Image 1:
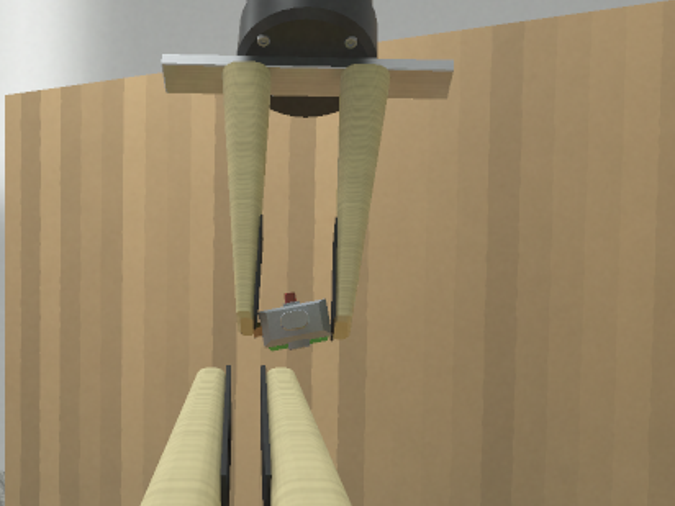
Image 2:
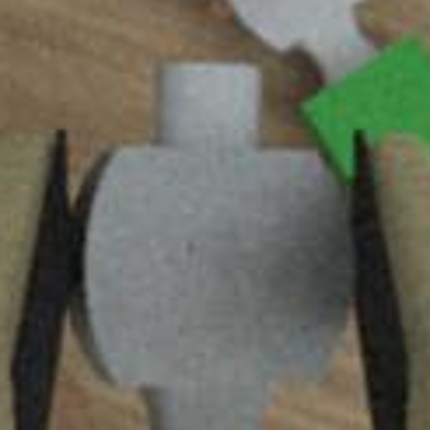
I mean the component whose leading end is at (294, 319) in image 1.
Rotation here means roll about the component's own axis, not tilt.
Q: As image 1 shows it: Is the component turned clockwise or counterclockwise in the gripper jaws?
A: counterclockwise
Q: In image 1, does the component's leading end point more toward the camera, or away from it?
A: toward
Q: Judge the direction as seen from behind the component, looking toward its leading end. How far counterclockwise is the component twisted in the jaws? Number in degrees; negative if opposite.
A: -13
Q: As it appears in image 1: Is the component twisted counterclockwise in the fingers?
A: yes
